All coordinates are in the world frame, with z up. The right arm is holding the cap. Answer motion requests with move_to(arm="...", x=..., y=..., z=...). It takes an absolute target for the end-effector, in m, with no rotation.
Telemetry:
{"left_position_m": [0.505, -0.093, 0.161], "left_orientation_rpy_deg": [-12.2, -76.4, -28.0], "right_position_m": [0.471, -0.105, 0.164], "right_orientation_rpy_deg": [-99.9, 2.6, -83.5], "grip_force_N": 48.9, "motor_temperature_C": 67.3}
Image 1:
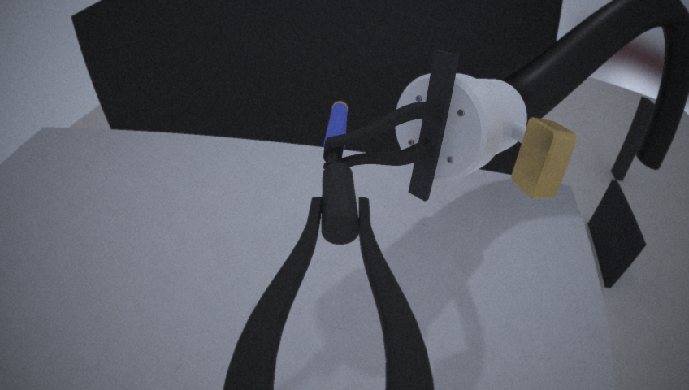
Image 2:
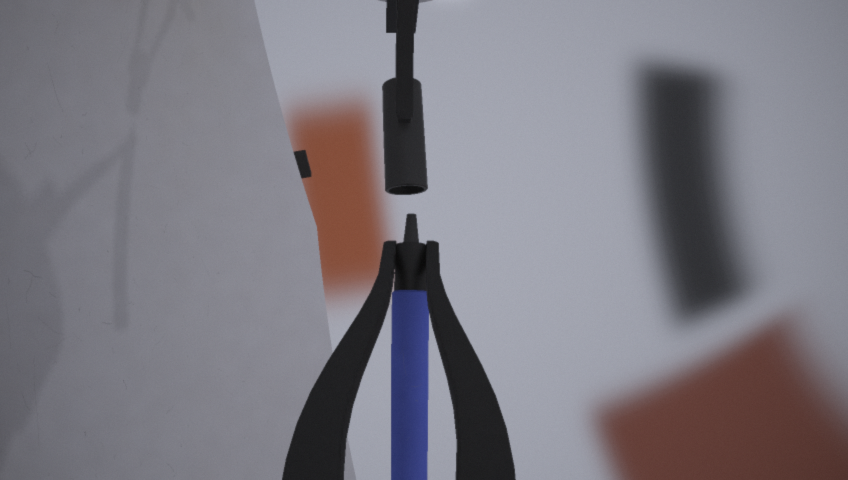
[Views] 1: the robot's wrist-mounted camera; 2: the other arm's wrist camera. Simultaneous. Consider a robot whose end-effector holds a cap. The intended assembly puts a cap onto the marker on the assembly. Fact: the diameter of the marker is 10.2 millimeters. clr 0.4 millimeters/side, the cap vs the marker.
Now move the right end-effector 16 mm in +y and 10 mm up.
move_to(arm="right", x=0.471, y=-0.089, z=0.174)
